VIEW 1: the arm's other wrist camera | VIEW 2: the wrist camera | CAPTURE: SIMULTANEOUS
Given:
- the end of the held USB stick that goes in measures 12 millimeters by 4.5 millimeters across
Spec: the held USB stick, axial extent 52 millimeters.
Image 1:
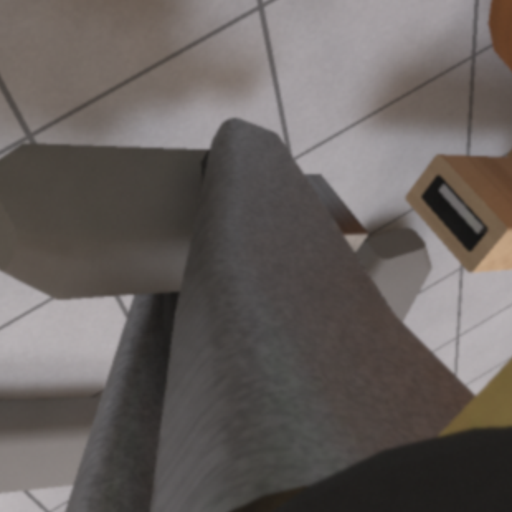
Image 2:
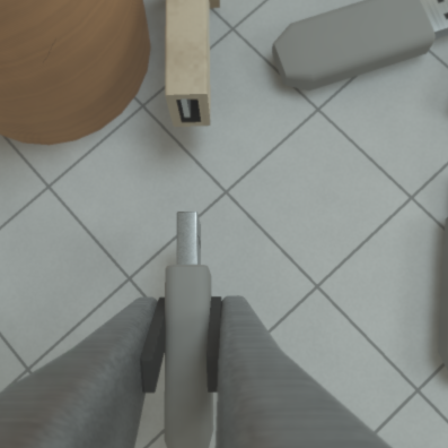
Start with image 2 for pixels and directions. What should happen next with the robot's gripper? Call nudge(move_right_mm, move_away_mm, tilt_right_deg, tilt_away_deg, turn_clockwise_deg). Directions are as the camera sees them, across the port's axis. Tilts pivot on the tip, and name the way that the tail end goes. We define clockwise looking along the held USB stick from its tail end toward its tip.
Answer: nudge(0.1, 0.1, 0, 0, 0)
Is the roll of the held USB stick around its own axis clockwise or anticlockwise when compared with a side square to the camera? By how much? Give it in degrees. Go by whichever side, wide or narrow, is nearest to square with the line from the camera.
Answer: 5 deg anticlockwise
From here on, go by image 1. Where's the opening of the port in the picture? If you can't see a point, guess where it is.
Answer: [453, 212]
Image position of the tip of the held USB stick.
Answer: [336, 214]
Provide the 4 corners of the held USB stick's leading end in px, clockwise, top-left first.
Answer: [321, 172], [370, 233], [352, 257], [305, 197]
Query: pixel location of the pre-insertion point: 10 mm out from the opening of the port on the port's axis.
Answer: [411, 213]
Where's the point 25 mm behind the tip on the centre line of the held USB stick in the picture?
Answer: [194, 217]
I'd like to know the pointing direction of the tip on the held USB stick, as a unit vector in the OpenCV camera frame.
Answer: [0.80, -0.03, 0.60]
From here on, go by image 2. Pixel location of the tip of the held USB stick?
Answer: [189, 218]
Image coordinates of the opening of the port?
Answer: [189, 111]
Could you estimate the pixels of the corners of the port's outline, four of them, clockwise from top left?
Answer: [175, 99], [198, 98], [201, 122], [181, 122]
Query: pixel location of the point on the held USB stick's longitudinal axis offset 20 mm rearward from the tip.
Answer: [189, 306]
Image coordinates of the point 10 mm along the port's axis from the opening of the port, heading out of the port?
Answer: [189, 151]
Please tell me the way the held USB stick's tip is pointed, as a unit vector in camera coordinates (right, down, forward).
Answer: [-0.01, -0.98, 0.20]
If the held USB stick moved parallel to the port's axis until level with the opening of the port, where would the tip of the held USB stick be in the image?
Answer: [188, 111]
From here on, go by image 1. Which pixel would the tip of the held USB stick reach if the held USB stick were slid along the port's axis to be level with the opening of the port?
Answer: [454, 212]
